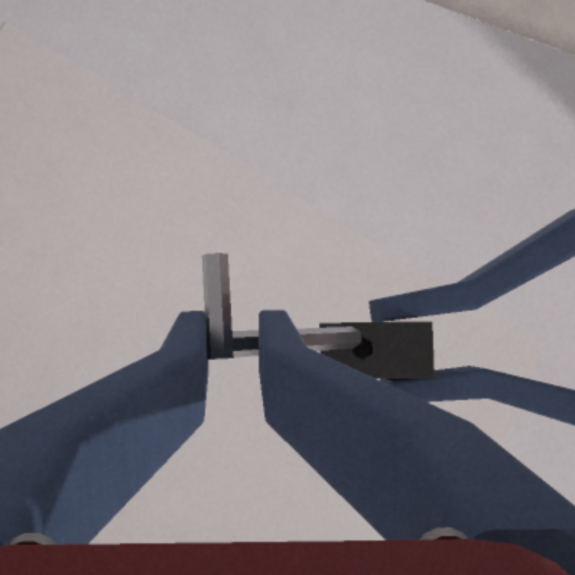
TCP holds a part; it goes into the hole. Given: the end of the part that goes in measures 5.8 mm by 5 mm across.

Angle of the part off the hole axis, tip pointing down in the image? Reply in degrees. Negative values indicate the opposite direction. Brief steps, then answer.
Tip at [353, 337]
50 mm back along its center line: [235, 344]
If it were straight, that would be at [355, 342]
The difference has a component of 3.4 px down in the image
At about 4.8 px/mm, that's 3.4 / 4.8 = 0.7 mm
Its rear end leans asin(0.7 / 50) = 1° that way, so its tip points up in the image
Answer: -1
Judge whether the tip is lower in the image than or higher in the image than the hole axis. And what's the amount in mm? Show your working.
Tip at [353, 337], hole at [362, 348]
Gap along the axis ≈ 1.3 mm
Pushed straight in, it lands at [353, 337]
Its miss has a component of 11.2 px up in the image
Scale that way ≈ 3.68 px/mm
Offset = 11.2 / 3.68 = 3.0 mm
Answer: higher, 3.0 mm
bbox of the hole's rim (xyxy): [352, 337, 372, 359]
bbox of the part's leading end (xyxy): [345, 327, 361, 347]
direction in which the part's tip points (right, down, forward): [0.65, 0.04, 0.76]
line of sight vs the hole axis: 2°
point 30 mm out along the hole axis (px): [365, 353]
